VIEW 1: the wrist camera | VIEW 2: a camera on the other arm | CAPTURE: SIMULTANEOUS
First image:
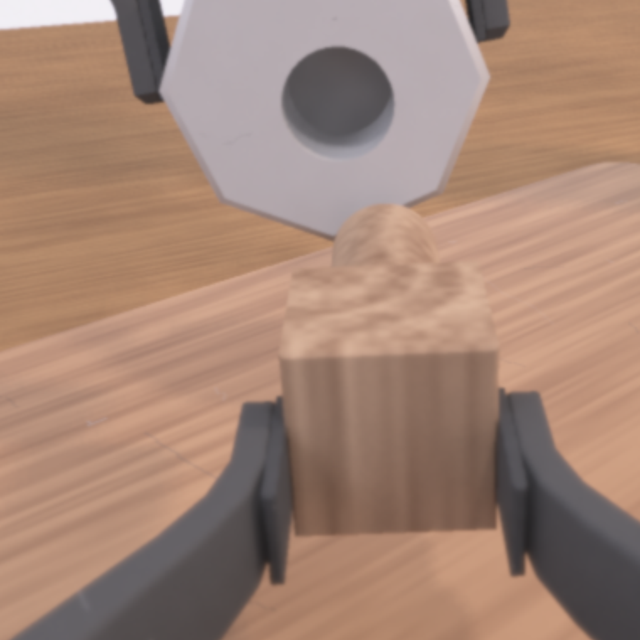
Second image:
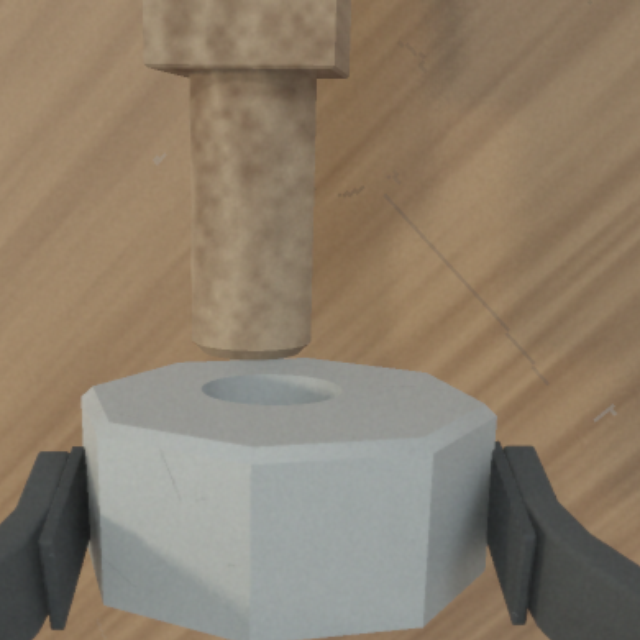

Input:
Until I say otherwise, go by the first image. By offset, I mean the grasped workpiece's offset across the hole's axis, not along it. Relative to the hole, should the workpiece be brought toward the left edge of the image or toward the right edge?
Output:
It should be brought toward the left edge.

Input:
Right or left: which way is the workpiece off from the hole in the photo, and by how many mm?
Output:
Right, 9.7 mm

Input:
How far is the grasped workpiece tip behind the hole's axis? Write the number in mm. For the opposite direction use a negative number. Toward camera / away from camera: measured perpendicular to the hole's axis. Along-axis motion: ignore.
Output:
29.0

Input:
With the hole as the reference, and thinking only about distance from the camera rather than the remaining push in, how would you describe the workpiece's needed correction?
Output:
Closer to the camera

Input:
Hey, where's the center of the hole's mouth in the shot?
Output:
(337, 105)

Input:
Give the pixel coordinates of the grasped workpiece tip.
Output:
(385, 251)

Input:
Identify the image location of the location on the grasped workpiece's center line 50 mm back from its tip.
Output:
(389, 356)

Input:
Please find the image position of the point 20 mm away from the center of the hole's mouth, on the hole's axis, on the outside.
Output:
(335, 131)

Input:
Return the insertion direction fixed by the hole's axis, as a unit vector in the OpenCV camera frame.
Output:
[0.00, -0.48, 0.88]

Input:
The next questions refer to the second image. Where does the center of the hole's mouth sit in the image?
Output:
(271, 388)

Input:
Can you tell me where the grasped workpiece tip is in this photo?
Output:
(251, 350)

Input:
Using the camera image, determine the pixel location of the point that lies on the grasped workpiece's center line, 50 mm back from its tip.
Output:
(253, 51)

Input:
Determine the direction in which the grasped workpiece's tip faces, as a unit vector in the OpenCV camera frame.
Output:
[-0.01, 0.95, 0.31]

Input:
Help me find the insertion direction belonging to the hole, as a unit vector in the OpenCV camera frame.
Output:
[-0.01, 0.95, 0.31]

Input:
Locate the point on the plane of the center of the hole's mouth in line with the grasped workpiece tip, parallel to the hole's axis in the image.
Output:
(251, 351)

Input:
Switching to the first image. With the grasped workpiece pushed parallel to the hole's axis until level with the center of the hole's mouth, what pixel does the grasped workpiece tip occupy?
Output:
(385, 250)
